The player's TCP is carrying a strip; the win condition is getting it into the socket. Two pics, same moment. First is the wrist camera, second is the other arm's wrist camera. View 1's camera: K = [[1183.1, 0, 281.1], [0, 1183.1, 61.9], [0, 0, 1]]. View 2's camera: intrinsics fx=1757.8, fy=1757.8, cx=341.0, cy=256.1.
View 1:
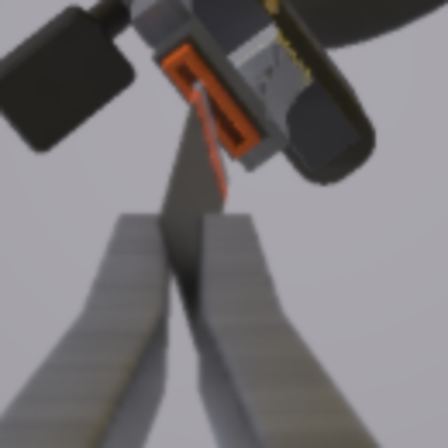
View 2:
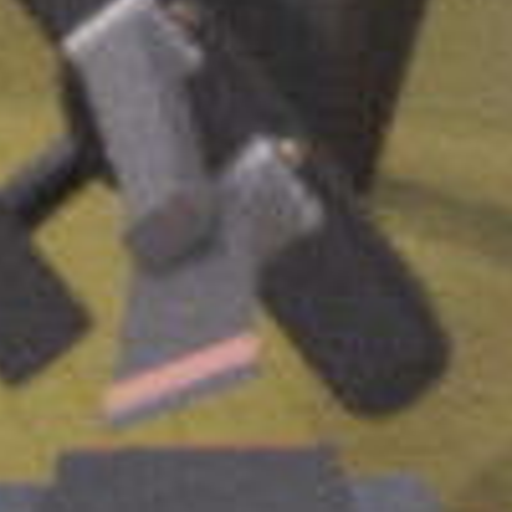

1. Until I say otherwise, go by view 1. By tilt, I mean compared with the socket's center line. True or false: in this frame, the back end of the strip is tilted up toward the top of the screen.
False
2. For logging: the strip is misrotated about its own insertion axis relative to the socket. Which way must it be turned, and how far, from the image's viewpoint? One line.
counterclockwise 22 degrees
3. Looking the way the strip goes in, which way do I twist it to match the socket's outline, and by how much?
Counterclockwise, 22°
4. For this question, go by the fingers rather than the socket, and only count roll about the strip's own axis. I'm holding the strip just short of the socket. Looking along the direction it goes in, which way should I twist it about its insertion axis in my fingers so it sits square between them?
Clockwise
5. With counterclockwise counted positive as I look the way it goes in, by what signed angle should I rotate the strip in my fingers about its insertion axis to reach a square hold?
-15°
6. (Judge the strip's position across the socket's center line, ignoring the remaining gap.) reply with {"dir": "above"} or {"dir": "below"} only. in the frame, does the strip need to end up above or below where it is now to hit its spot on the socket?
{"dir": "below"}
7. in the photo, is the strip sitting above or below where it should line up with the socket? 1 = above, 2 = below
1
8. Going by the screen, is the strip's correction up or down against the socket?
The correction is down on the screen.
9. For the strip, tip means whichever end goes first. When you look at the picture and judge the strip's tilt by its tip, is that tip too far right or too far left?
The tip is too far right.
